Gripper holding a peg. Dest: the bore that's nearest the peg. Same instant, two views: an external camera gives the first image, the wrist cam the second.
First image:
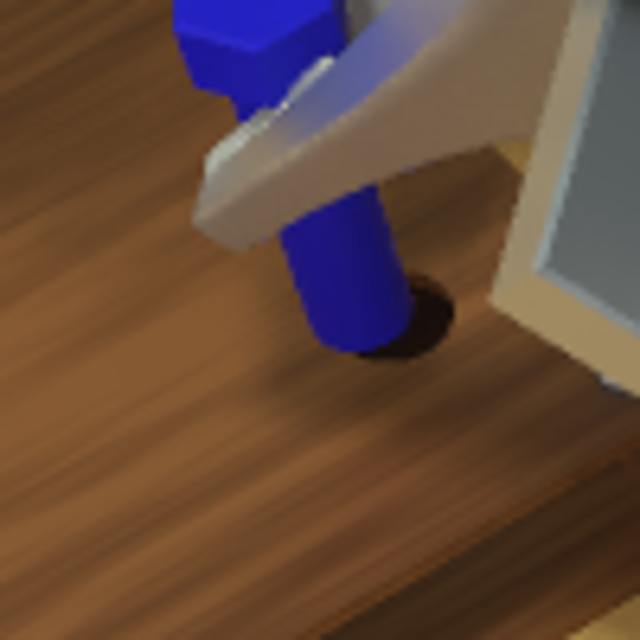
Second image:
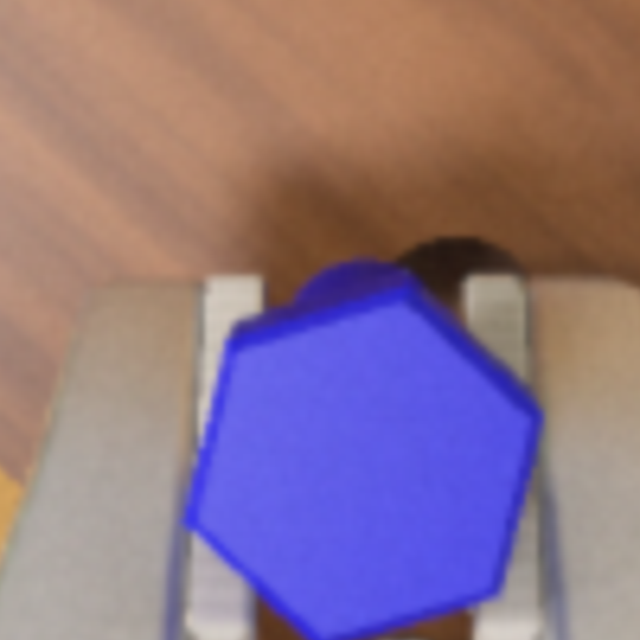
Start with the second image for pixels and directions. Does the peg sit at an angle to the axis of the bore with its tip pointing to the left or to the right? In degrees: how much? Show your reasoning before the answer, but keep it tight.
Tip at (364, 339)
30 mm back along its center line: (363, 436)
If it were straight, that would be at (397, 467)
The difference has a component of 34.0 px to the left
At about 25.48 px/mm, that's 34.0 / 25.48 = 1.3 mm
Its tail end leans asin(1.3 / 30) = 2° that way, so its tip points to the right
=> 2° right

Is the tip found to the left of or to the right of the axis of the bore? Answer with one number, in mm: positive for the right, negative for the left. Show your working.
Tip at (364, 339), bore at (456, 324)
Gap along the axis ≈ 6.5 mm
Pushed straight in, it lands at (358, 319)
Its miss has a component of 97.6 px to the left
Scale that way ≈ 18.04 px/mm
Offset = 97.6 / 18.04 = 5.4 mm
=> -5.4

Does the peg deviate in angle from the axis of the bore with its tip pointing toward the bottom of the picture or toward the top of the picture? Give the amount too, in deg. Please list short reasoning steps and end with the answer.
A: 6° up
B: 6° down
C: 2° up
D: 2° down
Tip at (364, 339)
30 mm back along its center line: (363, 436)
If it were straight, that would be at (397, 467)
The difference has a component of 31.4 px toward the top of the picture
At about 25.12 px/mm, that's 31.4 / 25.12 = 1.2 mm
Its tail end leans asin(1.2 / 30) = 2° that way, so its tip points toward the bottom of the picture
=> D
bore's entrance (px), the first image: (393, 316)
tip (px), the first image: (360, 310)
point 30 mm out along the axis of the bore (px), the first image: (329, 50)
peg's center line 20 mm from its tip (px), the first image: (303, 140)
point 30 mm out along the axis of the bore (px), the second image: (516, 438)
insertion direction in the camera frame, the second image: [-0.04, -0.09, 0.99]
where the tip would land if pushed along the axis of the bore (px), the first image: (374, 365)

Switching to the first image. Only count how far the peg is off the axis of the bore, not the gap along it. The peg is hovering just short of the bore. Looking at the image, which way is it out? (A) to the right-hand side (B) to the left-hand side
B
